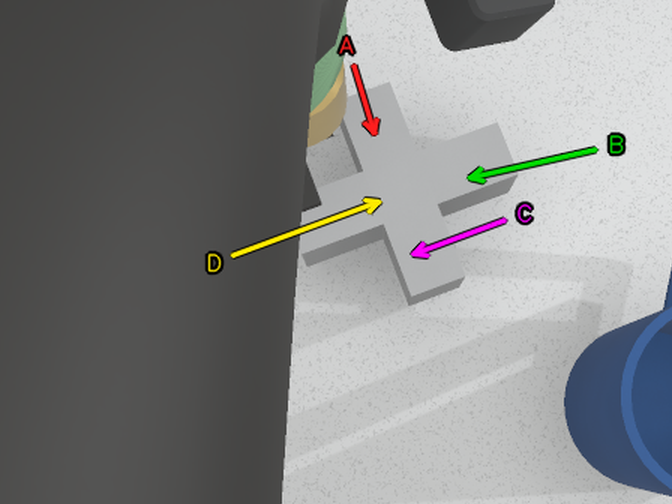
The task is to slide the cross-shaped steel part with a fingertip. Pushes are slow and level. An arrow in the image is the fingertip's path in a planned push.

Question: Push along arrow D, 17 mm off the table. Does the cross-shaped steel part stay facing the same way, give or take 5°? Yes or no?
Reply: Yes
